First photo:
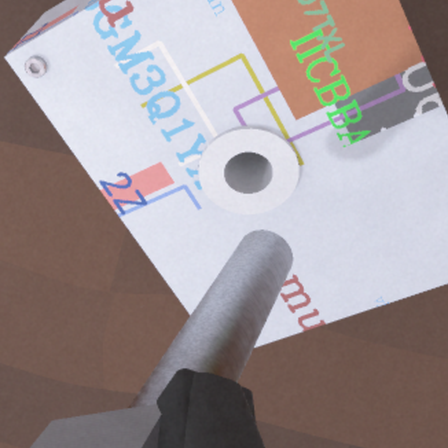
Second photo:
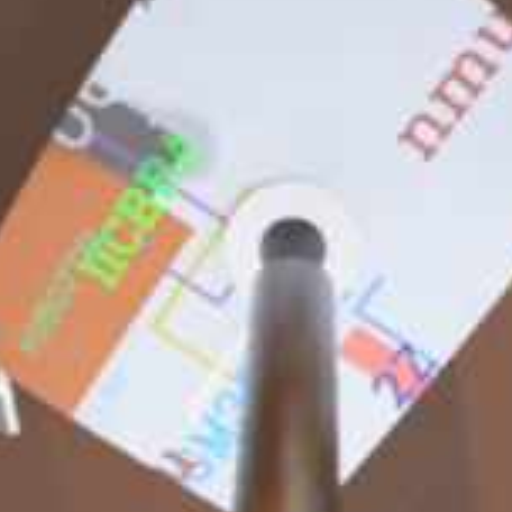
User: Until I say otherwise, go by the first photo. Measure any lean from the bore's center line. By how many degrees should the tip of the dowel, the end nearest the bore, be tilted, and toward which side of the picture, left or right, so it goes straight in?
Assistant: 16.7° to the left
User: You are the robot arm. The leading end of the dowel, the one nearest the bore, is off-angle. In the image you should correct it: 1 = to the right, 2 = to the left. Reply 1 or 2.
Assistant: 2
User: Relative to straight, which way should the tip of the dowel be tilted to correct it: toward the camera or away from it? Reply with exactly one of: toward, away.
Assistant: toward
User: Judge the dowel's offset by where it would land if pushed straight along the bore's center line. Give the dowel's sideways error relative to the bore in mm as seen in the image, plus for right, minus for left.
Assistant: +2.4 mm
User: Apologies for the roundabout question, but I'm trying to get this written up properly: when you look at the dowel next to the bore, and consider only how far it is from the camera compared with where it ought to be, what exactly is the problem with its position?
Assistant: It's too far from the camera
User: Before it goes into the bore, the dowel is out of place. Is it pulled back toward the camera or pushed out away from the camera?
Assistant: Pushed out
